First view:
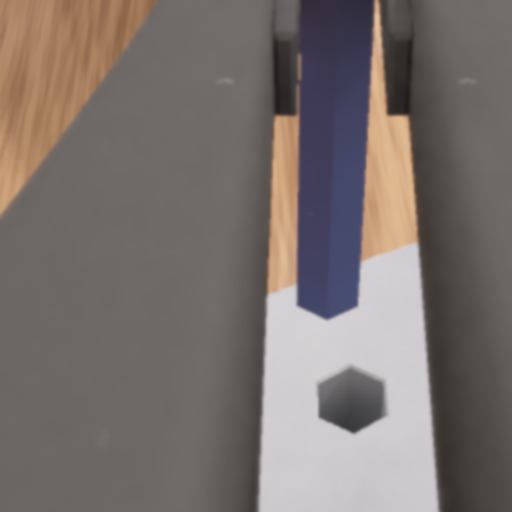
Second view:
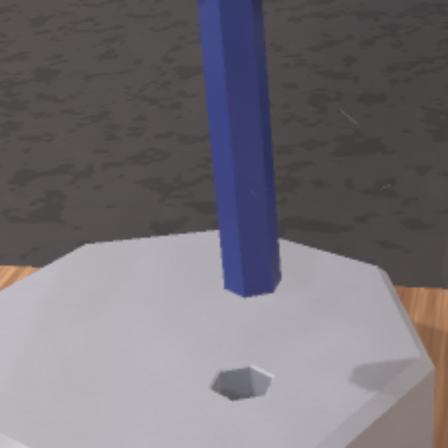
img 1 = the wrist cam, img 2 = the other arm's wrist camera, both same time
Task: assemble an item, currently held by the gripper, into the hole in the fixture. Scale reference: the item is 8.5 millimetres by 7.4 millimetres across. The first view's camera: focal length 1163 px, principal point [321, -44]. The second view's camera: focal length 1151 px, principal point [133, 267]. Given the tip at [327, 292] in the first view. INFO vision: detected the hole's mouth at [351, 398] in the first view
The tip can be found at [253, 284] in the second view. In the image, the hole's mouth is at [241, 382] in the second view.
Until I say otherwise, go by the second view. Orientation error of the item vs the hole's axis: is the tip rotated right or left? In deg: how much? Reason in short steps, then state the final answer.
Tip at [253, 284]
30 mm back along its center line: [236, 87]
If it were straight, that would be at [241, 87]
The difference has a component of 4.3 px left
At about 7.49 px/mm, that's 4.3 / 7.49 = 0.6 mm
Its top leans asin(0.6 / 30) = 1° that way, so its tip points right
Answer: right, 1°
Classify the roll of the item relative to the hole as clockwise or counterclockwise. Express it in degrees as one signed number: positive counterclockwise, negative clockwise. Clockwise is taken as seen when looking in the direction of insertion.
-2
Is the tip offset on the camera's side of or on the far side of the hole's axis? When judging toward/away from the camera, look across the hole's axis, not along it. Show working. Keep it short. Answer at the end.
The second view: tip at [253, 284], hole at [241, 382]
The first view: tip at [327, 292], hole at [351, 398]
Let g be the gap along the axis, d the offset away from the second view's camera, and s the offset to the right in the second view
s ≈ 2.6 mm
In the second view it looks 14.1 mm out along the axis: 0.84 g + 0.55 d = 14.1
In the first view it looks 11.8 mm out along the axis: 0.6 g - 0.75 d - 0.29 s = 11.8
Solving: g = 18.2 mm, d = -2.2 mm
Answer: camera's side
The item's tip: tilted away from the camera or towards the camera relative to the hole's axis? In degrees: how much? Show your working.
If it were straight, the item would be seen about 62° from end-on
It's seen about 62° from end-on
Its top leans 62 - 62 = 0°
Answer: 0°
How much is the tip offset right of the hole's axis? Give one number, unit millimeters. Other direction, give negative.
2.6
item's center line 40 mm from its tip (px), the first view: [336, 21]
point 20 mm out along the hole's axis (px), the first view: [354, 290]
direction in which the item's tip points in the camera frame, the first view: [-0.02, 0.84, 0.54]
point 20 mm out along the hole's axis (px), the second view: [234, 268]
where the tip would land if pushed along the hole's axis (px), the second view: [259, 388]
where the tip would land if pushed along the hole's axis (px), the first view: [326, 390]
